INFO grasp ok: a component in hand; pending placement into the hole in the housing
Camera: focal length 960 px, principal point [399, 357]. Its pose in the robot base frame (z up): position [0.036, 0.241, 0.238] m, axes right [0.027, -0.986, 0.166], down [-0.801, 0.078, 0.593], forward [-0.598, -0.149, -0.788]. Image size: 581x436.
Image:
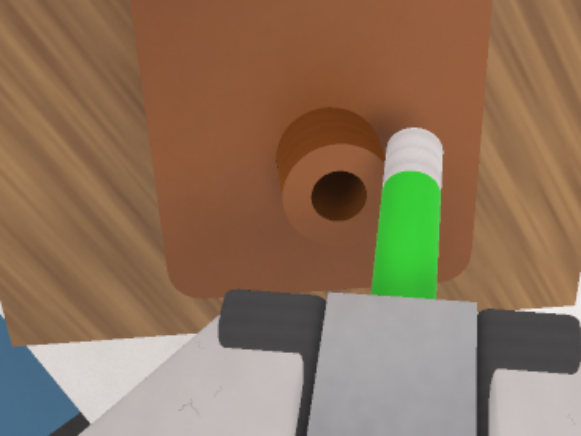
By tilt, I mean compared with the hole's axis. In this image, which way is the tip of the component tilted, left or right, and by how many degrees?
Right, 16 degrees
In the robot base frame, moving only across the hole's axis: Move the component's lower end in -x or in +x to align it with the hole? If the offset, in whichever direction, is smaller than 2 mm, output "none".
-x
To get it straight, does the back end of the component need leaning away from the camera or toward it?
Toward the camera
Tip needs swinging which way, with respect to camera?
Away from the camera.
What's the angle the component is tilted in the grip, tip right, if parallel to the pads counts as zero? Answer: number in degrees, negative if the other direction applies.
0
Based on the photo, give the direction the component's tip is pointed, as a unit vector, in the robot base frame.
[0.22, -0.21, -0.95]
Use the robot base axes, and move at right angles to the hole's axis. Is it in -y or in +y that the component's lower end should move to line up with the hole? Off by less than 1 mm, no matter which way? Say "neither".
+y
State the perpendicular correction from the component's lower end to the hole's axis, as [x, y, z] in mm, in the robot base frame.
[-6.6, 8.4, 0.0]
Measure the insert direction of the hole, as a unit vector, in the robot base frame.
[0.00, 0.00, -1.00]
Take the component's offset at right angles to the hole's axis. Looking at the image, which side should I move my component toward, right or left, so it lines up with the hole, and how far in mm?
Left, 10.0 mm
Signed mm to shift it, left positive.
10.0 mm
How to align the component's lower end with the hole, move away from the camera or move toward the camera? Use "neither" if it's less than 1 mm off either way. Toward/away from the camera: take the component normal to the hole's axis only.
away
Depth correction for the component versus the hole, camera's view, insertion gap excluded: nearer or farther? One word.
farther
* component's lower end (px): [414, 151]
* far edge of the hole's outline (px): [347, 219]
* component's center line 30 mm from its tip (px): [399, 348]
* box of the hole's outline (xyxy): [311, 171, 366, 221]
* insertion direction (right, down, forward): [-0.17, -0.59, 0.79]
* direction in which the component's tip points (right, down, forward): [0.06, -0.76, 0.65]
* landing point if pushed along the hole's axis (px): [410, 141]
